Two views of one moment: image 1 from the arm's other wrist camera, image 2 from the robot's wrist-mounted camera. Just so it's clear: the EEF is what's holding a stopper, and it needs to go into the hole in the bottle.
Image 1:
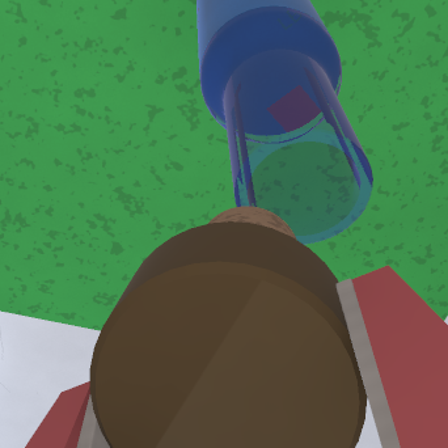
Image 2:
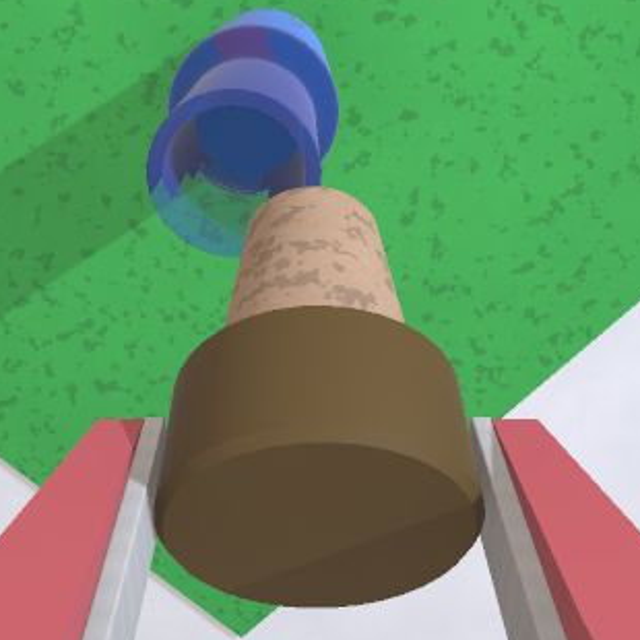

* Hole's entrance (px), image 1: [304, 190]
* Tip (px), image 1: [247, 255]
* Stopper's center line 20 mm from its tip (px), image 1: [239, 303]
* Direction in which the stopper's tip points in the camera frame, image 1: [0.11, -0.18, 0.98]
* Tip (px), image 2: [312, 239]
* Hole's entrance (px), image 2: [233, 176]
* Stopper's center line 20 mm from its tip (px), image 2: [314, 343]
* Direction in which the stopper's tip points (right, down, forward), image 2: [0.00, -0.59, 0.80]
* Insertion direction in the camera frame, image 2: [-0.01, -0.27, 0.96]
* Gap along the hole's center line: 19 mm
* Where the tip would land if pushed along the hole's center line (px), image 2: [310, 201]
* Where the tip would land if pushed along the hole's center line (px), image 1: [240, 198]
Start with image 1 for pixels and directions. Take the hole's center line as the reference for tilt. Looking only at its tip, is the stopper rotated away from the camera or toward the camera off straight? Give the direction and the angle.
Away from the camera, 20.1°
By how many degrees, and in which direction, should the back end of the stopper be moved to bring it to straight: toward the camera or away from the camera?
20.1°, away from the camera
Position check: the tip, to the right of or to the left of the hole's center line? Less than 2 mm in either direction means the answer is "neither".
Left
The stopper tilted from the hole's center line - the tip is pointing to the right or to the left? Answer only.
Right
